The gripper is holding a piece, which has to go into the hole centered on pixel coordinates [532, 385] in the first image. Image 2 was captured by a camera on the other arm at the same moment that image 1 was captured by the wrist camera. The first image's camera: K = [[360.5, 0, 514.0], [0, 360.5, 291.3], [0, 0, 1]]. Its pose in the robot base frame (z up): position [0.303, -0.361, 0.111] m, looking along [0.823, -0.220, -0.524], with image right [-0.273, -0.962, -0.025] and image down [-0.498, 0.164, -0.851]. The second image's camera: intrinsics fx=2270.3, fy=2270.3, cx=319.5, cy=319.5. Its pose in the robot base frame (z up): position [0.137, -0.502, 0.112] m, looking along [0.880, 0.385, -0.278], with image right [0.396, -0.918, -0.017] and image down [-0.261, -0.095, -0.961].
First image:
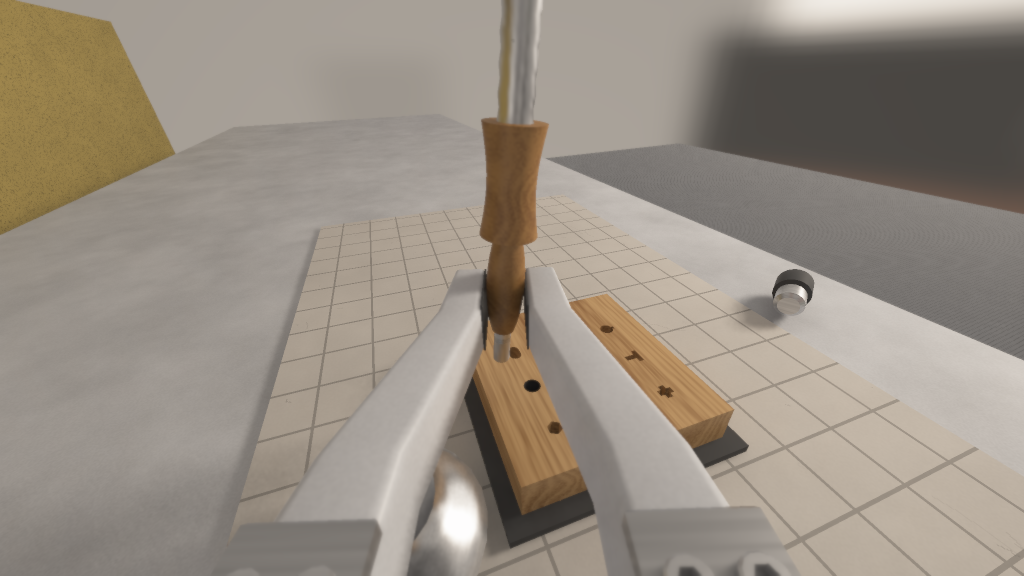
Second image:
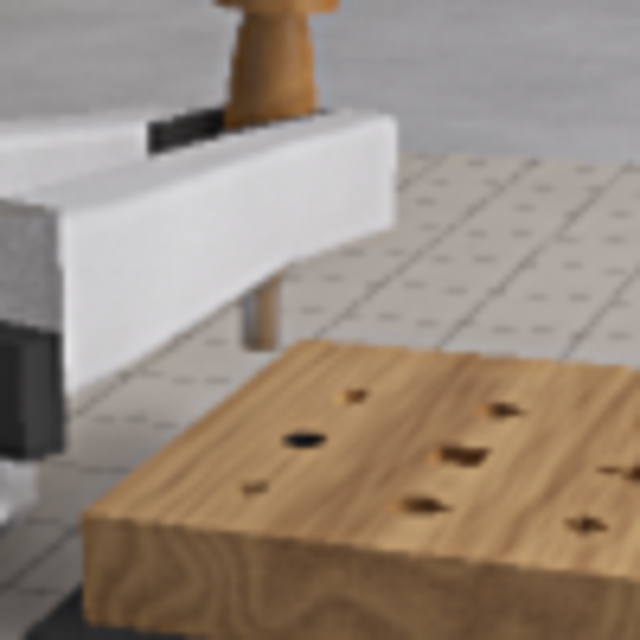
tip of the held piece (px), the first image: (501,357)
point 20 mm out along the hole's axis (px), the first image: (532,341)
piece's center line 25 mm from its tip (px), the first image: (504,296)
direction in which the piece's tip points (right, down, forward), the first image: [-0.06, 0.85, 0.52]
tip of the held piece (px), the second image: (259,345)
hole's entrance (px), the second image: (303,439)
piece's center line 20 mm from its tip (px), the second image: (266,198)
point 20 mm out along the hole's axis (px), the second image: (300,289)
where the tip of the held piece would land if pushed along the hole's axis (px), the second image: (260,416)
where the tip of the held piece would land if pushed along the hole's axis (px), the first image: (502,378)
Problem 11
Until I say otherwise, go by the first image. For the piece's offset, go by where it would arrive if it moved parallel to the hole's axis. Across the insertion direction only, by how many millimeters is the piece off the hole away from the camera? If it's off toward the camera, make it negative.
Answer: +4 mm
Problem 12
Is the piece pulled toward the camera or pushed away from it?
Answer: pushed
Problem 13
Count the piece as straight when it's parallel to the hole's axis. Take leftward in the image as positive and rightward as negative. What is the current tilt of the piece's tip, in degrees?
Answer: 5°
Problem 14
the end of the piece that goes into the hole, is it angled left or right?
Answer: left
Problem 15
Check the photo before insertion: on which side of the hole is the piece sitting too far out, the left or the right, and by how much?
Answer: The left, 10 mm
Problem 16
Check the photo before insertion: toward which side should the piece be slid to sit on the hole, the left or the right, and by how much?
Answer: The right, 10 mm
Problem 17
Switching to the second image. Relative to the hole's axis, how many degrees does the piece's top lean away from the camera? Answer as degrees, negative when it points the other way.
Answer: -3
